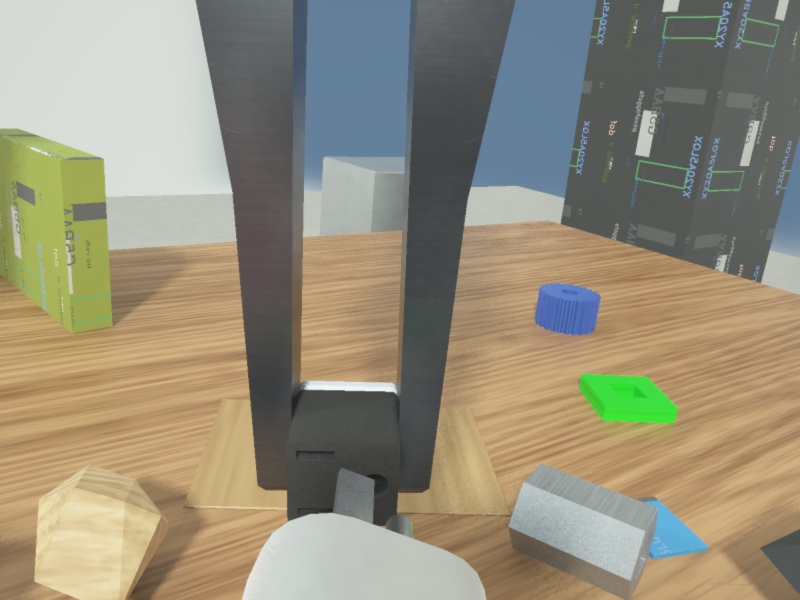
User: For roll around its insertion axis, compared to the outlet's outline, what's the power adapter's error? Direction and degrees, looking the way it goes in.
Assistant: Clockwise 21°
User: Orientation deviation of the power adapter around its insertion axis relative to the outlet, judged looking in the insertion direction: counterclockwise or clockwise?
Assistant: clockwise
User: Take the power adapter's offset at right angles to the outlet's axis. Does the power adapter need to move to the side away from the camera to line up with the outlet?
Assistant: No
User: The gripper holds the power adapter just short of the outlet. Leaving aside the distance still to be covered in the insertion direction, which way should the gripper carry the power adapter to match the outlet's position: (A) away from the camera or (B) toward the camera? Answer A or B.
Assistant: B
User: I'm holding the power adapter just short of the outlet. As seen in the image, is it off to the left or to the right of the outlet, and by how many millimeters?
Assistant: To the right, 5 mm
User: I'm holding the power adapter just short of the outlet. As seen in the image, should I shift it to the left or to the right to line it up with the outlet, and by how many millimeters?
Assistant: To the left, 5 mm
